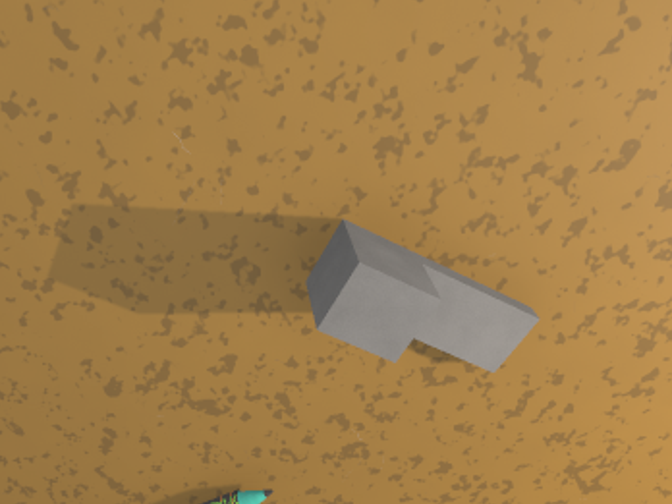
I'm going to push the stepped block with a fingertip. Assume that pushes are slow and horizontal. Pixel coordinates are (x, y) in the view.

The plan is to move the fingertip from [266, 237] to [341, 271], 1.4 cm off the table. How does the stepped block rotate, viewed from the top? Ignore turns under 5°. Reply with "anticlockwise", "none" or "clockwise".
none
